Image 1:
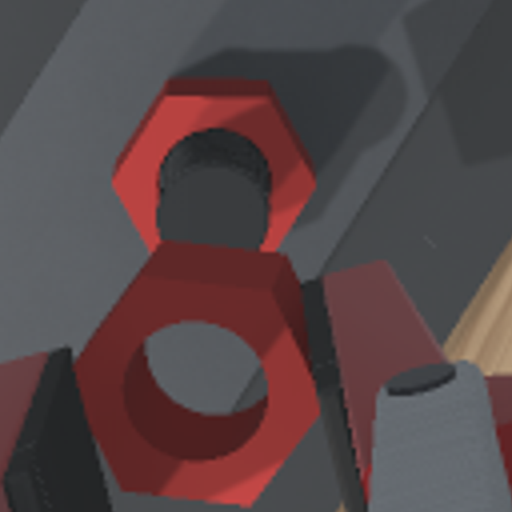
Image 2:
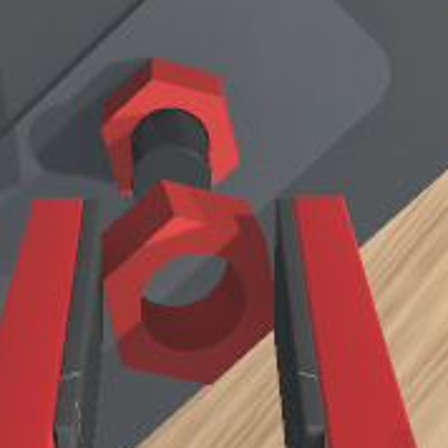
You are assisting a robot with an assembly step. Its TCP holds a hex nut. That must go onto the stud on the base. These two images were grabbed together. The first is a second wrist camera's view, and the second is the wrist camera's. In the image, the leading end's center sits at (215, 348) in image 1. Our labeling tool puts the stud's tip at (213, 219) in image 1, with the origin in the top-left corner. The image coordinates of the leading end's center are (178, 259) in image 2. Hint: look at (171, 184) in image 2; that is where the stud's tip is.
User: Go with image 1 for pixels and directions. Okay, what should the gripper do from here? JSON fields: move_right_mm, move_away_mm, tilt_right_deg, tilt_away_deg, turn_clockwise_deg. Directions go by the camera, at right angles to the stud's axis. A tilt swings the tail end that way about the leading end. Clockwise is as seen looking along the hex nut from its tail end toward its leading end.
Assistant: {"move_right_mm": -0.6, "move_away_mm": -3.7, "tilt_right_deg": 9, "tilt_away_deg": -2, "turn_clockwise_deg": 0}
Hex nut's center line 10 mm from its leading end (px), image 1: (196, 391)
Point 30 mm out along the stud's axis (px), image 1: (210, 310)
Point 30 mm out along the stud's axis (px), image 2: (174, 289)
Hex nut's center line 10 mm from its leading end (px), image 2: (193, 301)
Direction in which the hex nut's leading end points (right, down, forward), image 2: [-0.18, -0.22, 0.96]
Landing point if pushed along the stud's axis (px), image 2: (174, 160)
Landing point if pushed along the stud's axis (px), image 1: (217, 254)

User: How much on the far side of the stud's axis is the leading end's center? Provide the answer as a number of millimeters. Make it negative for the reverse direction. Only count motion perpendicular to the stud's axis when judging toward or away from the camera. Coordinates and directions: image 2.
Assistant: -3.7
